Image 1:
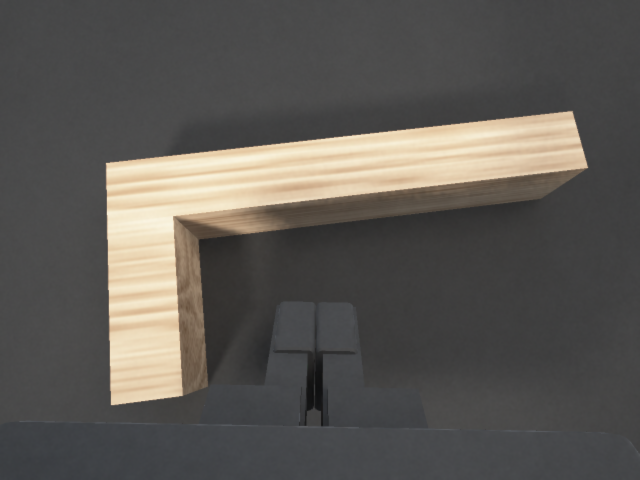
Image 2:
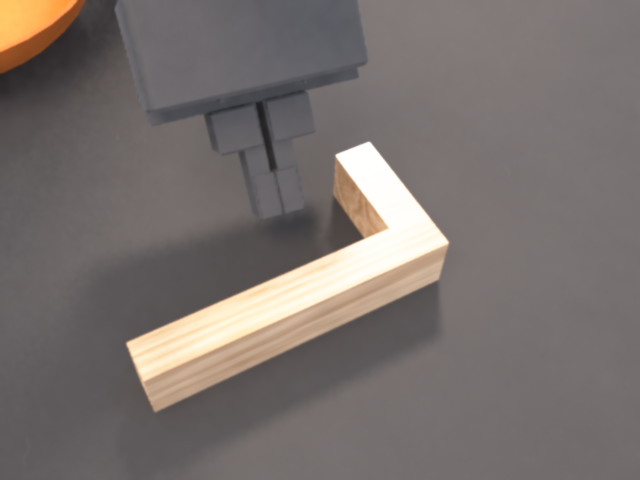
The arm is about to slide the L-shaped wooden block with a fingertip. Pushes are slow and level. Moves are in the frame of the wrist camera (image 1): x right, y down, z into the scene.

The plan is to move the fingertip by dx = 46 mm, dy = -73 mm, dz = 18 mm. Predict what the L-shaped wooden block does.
It slides, and turns counterclockwise by about 25° (seen from above).
